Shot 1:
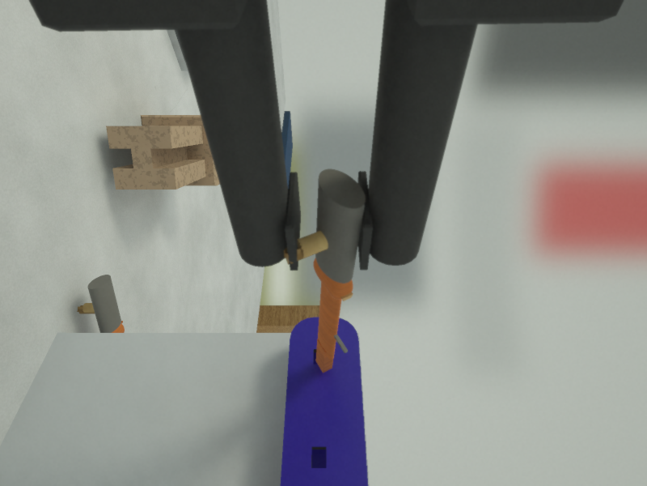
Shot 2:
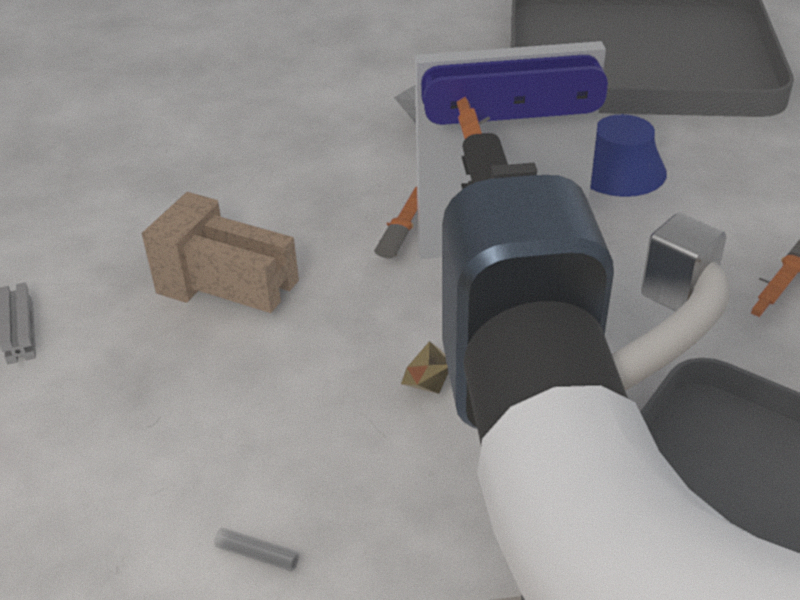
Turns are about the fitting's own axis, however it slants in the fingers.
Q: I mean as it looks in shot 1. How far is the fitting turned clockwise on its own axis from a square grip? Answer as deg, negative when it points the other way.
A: -30

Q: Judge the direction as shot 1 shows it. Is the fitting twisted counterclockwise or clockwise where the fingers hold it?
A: Counterclockwise
